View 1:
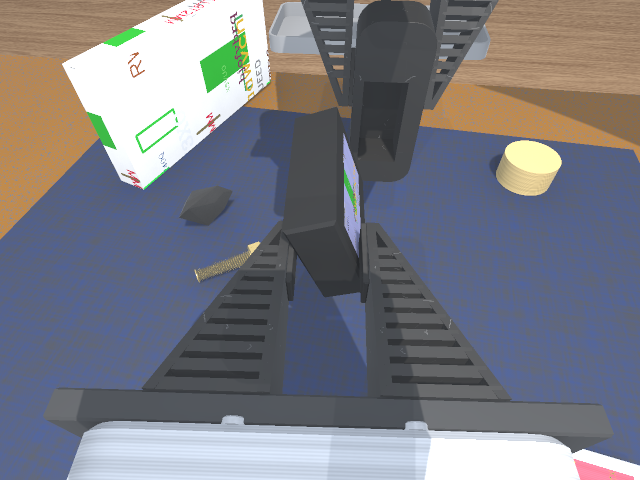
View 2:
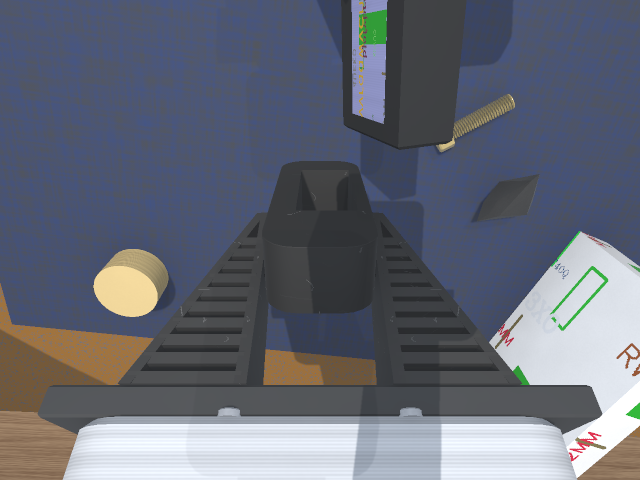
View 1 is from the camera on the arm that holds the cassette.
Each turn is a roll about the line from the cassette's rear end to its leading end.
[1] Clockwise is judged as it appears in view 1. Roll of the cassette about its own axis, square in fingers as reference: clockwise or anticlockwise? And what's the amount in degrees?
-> 19° anticlockwise

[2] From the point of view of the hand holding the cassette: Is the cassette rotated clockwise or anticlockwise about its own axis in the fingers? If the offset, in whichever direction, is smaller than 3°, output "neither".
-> Anticlockwise
